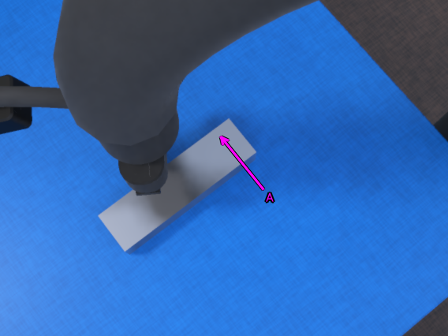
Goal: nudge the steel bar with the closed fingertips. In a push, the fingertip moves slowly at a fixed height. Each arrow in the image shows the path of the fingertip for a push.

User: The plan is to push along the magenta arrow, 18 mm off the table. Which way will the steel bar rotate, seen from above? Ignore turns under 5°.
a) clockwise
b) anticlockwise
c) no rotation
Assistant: b
